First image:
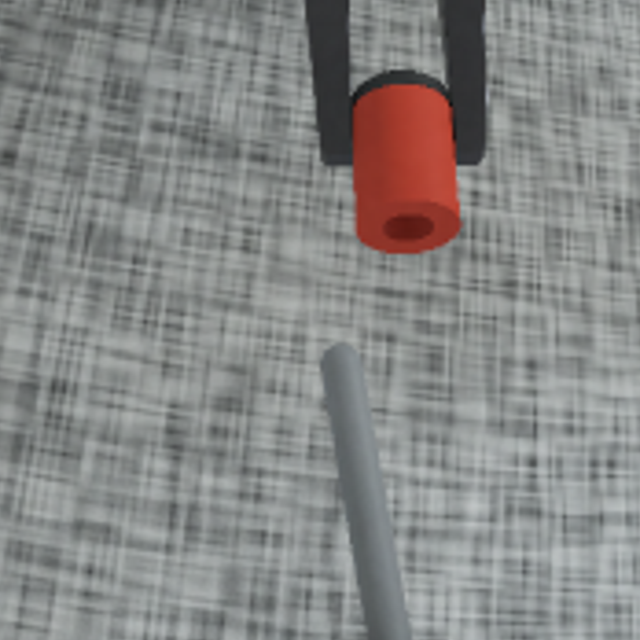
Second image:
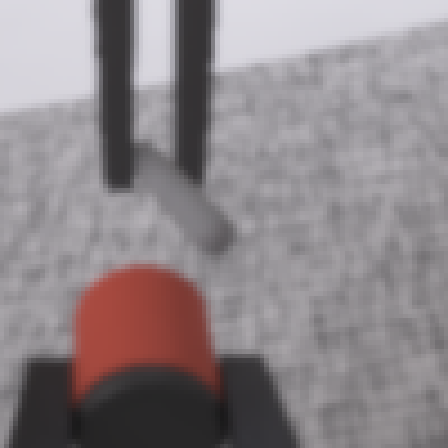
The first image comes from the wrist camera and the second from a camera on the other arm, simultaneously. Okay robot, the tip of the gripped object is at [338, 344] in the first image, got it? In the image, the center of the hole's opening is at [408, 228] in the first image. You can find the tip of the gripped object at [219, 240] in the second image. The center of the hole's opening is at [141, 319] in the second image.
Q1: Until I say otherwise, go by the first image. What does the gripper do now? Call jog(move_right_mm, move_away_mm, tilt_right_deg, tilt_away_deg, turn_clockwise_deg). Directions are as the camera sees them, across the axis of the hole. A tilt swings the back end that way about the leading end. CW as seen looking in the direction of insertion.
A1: jog(10.6, 0.7, -8, -14, 0)
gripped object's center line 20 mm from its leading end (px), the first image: [362, 485]
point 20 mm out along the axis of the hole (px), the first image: [415, 350]
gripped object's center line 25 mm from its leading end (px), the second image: [179, 198]
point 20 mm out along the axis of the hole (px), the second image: [136, 241]
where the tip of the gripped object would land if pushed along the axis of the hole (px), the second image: [233, 315]
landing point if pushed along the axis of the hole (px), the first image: [335, 228]
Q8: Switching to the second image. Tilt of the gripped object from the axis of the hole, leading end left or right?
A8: right
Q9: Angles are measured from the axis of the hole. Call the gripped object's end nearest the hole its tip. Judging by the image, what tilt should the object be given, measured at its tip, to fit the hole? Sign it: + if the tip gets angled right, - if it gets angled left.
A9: -10°
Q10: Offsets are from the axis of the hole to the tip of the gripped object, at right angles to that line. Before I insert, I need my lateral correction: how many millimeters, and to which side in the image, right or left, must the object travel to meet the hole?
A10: 10.6 mm, left
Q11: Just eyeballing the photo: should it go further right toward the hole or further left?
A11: It should go further left.
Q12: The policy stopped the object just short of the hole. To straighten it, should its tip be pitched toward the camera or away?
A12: Its tip should be pitched away from the camera.
